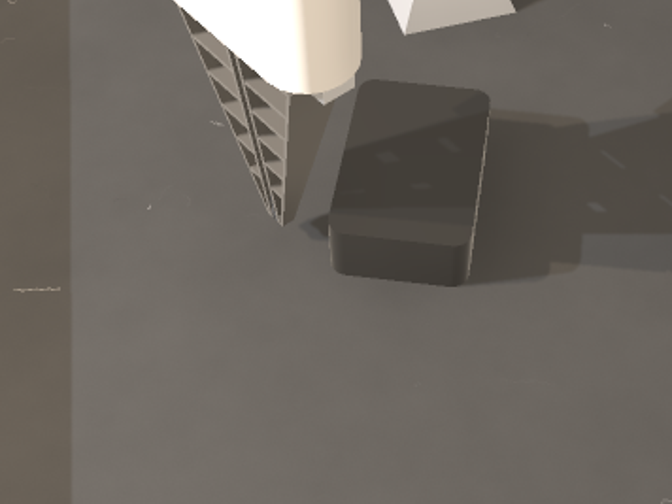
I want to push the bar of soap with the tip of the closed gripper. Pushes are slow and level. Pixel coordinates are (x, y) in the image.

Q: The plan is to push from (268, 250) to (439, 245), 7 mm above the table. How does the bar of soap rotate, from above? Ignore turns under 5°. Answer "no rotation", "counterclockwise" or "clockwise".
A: counterclockwise
